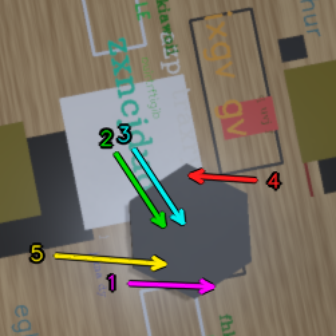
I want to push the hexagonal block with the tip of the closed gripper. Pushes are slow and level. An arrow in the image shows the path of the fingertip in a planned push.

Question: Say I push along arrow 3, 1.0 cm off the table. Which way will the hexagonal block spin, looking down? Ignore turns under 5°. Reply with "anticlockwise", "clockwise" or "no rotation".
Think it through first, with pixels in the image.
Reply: The push goes from (134, 149) to (182, 222).
In the image, it goes mostly down.
The center of mass is at (188, 232).
The push's line passes through the center of mass.
Pushing down, through the center of mass, slides it with almost no turn.
Answer: no rotation
